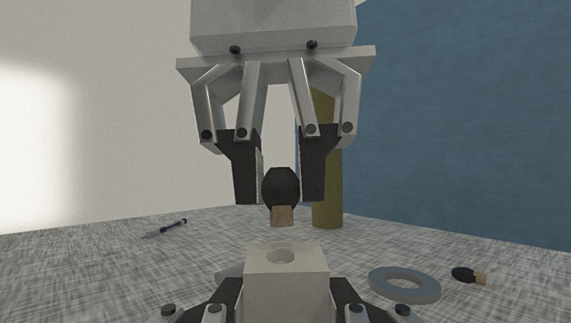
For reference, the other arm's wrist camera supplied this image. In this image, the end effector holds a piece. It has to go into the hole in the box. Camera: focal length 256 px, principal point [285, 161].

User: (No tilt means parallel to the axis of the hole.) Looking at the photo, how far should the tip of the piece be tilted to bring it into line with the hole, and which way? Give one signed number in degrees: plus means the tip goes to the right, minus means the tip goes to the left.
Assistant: -3°
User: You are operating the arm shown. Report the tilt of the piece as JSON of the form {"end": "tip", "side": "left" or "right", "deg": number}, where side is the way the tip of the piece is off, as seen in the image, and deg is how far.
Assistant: {"end": "tip", "side": "right", "deg": 3}
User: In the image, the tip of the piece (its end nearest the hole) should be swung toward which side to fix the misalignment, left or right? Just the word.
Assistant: left
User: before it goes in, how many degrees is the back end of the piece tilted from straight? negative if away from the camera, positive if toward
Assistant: -21°
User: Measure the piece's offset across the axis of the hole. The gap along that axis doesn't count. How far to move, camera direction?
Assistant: 4 mm toward the camera.
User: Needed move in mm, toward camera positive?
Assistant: 4 mm
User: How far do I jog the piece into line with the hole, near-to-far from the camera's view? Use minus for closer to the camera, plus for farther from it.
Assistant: -4 mm
